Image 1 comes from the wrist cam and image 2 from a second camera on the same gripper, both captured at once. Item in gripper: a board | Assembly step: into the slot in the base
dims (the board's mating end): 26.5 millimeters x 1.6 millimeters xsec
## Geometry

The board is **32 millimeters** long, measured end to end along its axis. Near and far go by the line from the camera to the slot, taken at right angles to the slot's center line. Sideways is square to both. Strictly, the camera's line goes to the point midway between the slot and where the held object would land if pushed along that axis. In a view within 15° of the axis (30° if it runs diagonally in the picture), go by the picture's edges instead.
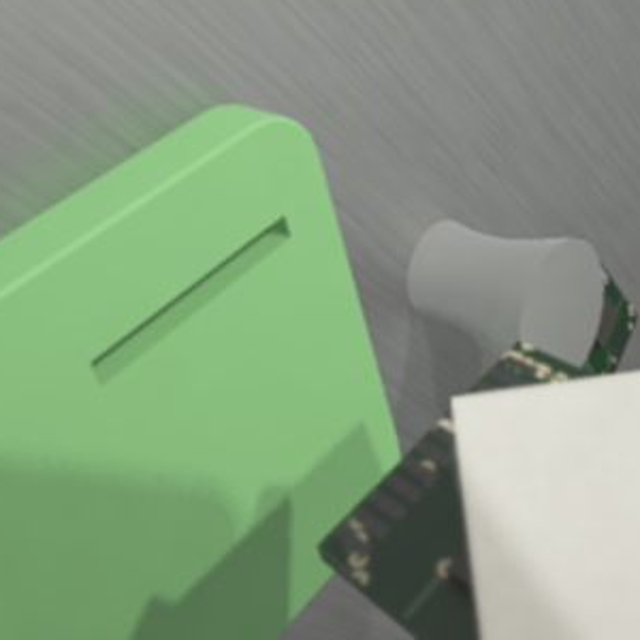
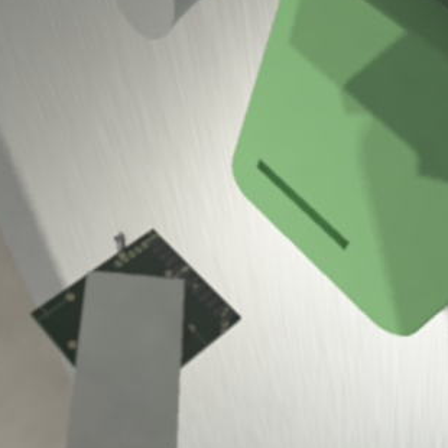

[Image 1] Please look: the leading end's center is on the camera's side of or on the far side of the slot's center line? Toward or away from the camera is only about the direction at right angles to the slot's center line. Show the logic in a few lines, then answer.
Image 1: leading end at (427, 439), slot at (199, 294)
Image 2: leading end at (195, 272), slot at (300, 203)
Let g be the gap along the axis, d the offset away from image 1's camera, and s the offset downward in image 1
s ≈ 1.8 mm
In image 1 it looks 23.0 mm out along the axis: 0.67 g + 0.74 d - 0.01 s = 23.0
In image 2 it looks 24.6 mm out along the axis: 0.81 g - 0.36 d - 0.46 s = 24.6
Solving: g = 32.2 mm, d = 1.9 mm
Answer: Far side
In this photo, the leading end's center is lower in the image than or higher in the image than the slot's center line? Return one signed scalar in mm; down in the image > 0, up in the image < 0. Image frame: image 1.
1.8
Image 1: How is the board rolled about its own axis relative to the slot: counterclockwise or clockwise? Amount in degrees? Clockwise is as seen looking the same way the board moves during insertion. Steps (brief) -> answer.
Across its leading end, its midline runs from (317, 551) to (518, 346)
Matched to the slot, that would run from (317, 551) to (518, 346)
So it's rolled about 0°
Answer: 0°
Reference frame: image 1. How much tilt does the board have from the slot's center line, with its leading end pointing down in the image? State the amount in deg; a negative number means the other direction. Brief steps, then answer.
Leading end at (427, 439)
10 mm back along its center line: (524, 497)
If it were straight, that would be at (527, 494)
The difference has a component of 4.3 px down in the image
At about 13.8 px/mm, that's 4.3 / 13.8 = 0.3 mm
Its tail end leans asin(0.3 / 10) = 2° that way, so its leading end points up in the image
Answer: -2
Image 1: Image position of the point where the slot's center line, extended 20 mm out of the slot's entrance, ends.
(325, 360)
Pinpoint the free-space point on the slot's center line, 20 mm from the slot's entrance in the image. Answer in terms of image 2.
(235, 247)
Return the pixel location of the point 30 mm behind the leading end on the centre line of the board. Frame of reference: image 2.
(78, 360)
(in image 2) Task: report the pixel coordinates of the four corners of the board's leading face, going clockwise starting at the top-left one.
(153, 227), (242, 317), (241, 320), (152, 231)
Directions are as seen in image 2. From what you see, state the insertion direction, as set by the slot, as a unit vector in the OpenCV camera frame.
[0.79, -0.51, 0.33]
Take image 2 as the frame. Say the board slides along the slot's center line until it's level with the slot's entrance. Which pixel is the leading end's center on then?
(305, 198)
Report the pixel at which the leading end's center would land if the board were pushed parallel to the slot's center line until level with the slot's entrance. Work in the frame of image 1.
(202, 315)
